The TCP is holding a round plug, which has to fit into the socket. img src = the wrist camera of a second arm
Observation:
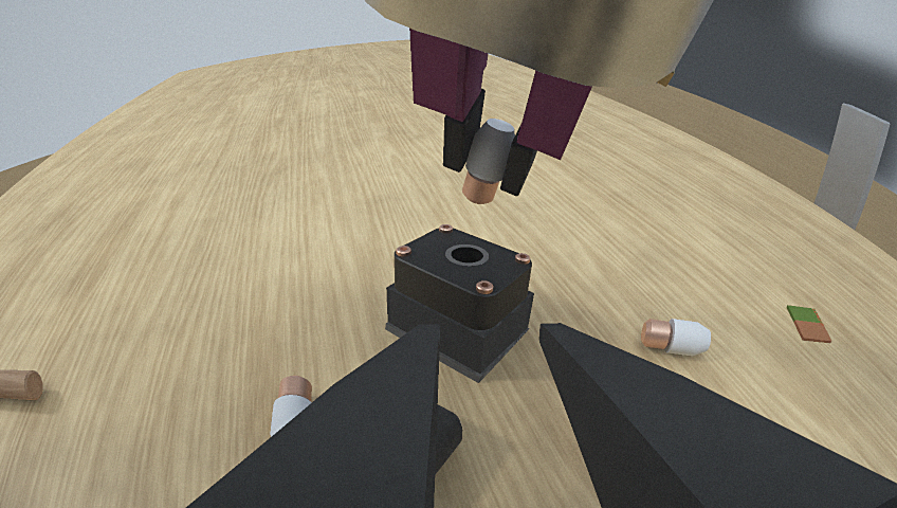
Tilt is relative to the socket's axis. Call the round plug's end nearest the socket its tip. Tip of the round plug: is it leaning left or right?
Left.

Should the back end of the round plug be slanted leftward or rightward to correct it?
It should be slanted leftward.

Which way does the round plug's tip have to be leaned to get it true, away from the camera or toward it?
Toward

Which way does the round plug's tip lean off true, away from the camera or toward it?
Away

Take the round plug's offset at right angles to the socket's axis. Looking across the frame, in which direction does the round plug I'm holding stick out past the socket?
To the right.
